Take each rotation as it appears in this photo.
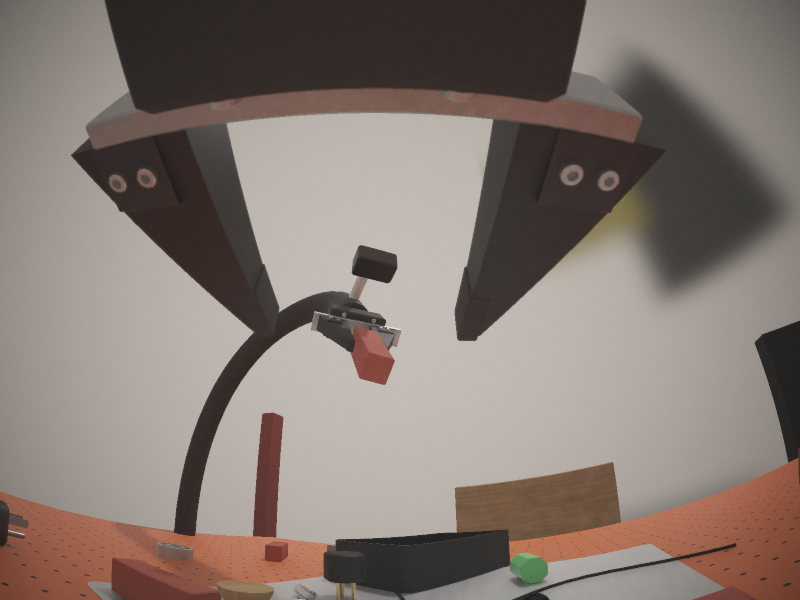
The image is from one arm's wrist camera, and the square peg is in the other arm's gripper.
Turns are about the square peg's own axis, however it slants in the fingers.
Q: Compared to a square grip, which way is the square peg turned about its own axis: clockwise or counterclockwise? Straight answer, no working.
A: Clockwise
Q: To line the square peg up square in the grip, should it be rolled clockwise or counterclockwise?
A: Counterclockwise
